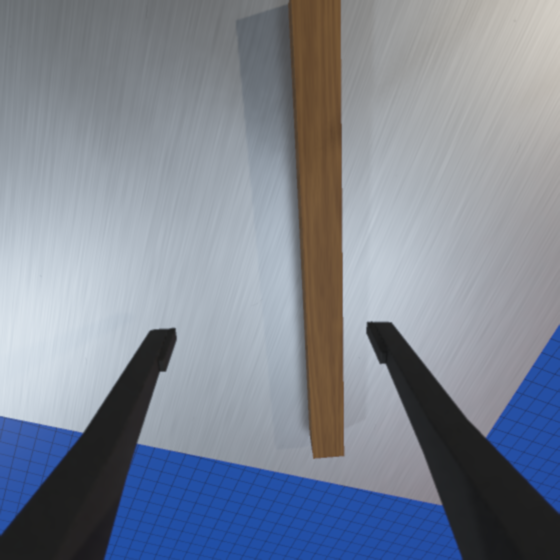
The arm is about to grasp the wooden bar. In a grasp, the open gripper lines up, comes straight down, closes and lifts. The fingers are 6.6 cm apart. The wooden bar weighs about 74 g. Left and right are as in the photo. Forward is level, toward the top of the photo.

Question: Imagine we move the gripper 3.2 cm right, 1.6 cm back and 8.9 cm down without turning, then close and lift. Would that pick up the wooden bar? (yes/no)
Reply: yes

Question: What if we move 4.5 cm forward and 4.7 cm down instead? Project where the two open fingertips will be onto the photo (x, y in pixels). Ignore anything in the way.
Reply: (186, 178) and (348, 174)

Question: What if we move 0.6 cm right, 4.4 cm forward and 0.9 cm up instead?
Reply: (175, 216) and (404, 211)

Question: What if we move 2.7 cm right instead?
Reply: (254, 331) and (441, 325)

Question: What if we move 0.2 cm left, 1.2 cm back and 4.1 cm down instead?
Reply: (191, 310) and (338, 305)

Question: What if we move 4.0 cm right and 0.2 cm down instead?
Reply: (291, 328) and (475, 322)

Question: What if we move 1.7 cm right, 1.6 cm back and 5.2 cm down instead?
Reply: (236, 305) and (374, 300)

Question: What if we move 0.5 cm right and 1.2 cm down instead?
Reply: (195, 316) and (370, 310)
